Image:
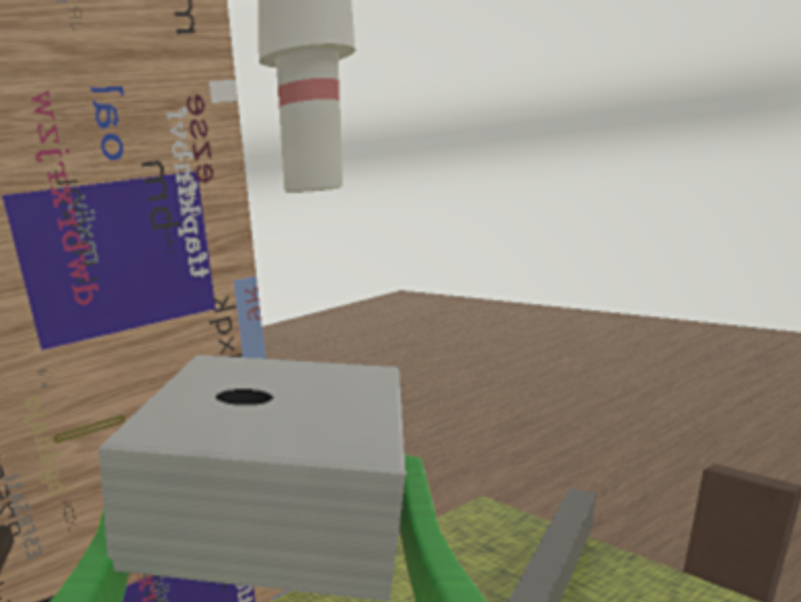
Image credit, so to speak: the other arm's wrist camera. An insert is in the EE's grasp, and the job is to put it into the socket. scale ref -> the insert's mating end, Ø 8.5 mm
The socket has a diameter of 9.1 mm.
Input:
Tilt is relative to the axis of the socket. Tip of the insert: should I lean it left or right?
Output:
Left.

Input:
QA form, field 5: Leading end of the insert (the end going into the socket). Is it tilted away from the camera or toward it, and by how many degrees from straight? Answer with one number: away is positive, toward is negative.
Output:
-3.6°

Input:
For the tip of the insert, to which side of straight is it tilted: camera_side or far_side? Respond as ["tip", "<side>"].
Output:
["tip", "camera_side"]

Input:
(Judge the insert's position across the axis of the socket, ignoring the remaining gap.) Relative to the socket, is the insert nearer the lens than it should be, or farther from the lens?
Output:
Farther

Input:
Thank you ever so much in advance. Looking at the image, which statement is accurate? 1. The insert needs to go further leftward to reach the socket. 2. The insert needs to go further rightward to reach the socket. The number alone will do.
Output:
1
